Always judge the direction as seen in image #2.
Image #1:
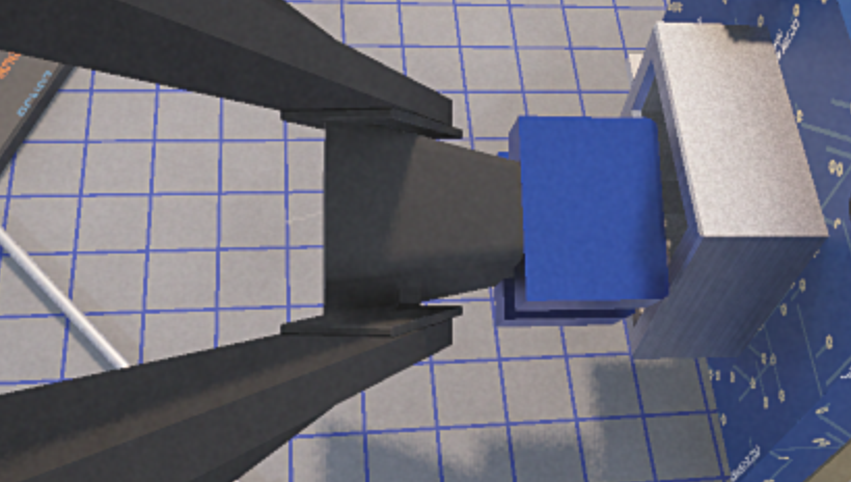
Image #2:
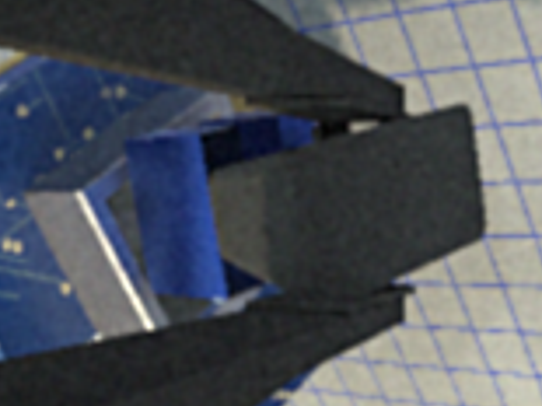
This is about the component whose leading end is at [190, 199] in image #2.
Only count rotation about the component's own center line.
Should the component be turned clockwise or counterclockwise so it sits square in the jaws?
Clockwise
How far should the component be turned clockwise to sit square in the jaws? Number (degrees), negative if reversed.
13
